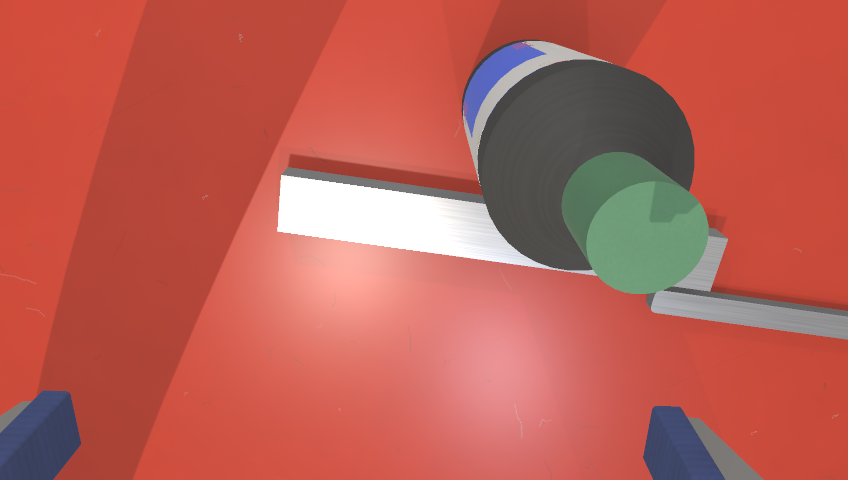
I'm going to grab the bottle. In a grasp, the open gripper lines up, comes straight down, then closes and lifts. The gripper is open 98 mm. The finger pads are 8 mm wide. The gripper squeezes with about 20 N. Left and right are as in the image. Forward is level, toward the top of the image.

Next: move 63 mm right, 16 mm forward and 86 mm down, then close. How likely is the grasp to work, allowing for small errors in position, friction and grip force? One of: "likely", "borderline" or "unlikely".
likely
